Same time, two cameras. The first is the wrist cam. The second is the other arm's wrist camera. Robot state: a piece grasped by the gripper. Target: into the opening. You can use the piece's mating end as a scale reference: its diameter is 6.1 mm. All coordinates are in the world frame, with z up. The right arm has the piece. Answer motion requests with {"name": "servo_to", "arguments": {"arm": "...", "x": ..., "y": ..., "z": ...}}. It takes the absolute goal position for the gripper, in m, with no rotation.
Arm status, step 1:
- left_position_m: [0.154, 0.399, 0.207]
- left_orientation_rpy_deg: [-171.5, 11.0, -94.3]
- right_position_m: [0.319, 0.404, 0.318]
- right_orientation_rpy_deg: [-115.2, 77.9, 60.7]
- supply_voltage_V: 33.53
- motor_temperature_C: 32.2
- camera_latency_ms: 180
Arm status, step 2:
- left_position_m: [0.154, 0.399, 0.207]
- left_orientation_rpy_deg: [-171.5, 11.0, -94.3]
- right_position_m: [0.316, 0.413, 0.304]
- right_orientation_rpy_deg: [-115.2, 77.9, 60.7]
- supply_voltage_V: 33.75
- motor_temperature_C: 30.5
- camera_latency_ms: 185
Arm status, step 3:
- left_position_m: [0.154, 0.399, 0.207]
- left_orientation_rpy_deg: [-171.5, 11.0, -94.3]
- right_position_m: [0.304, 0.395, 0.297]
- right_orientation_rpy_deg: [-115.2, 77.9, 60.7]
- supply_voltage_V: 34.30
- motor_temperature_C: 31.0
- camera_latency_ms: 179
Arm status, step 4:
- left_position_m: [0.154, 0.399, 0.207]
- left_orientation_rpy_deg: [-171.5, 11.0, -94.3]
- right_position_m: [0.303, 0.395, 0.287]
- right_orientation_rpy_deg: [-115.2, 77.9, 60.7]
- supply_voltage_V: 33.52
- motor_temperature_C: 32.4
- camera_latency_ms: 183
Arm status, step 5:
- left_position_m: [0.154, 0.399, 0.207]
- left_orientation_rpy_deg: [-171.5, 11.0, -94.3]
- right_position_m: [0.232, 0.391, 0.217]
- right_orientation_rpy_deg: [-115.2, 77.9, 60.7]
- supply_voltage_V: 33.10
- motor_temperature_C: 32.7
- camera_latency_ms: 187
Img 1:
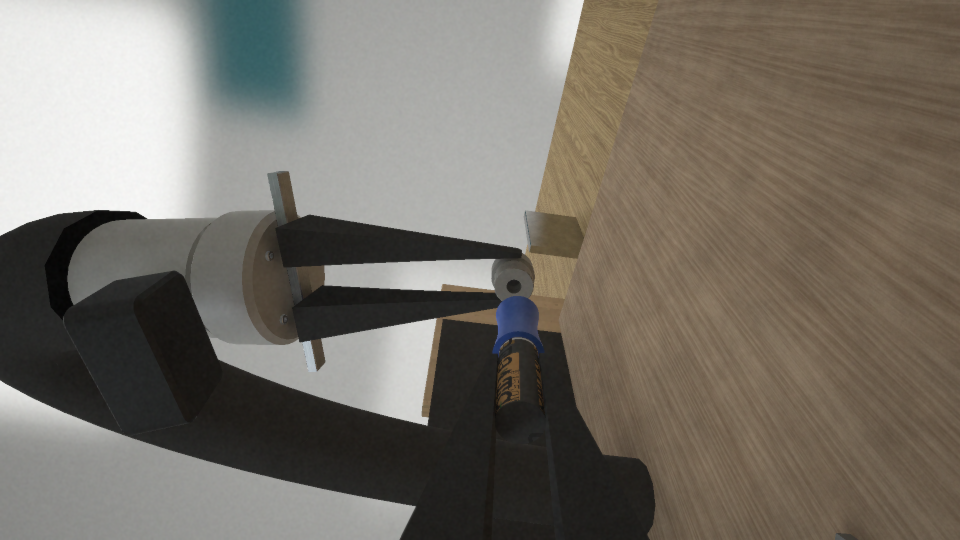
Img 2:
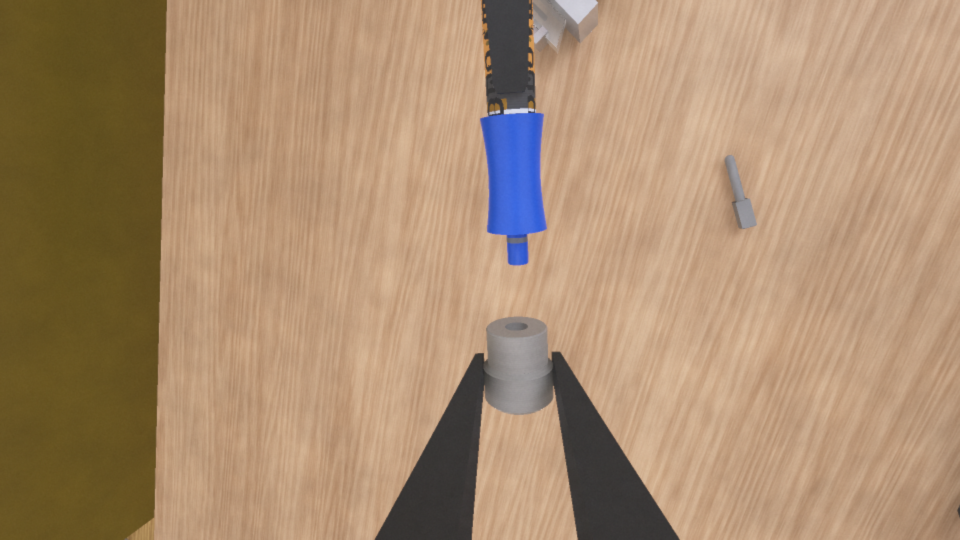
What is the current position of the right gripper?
[0.232, 0.391, 0.217]
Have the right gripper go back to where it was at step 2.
{"name": "servo_to", "arguments": {"arm": "right", "x": 0.316, "y": 0.413, "z": 0.304}}
